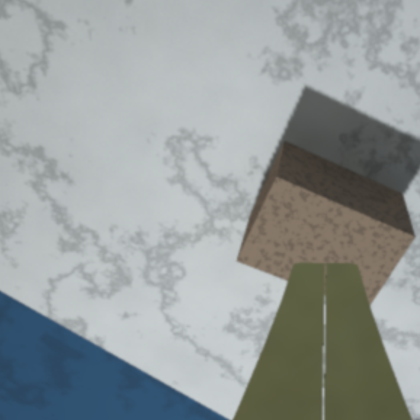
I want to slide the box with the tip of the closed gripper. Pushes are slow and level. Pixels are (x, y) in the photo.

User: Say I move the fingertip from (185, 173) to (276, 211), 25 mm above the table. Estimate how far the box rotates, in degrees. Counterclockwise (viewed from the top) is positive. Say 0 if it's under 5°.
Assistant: 0

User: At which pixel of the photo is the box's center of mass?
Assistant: (325, 225)
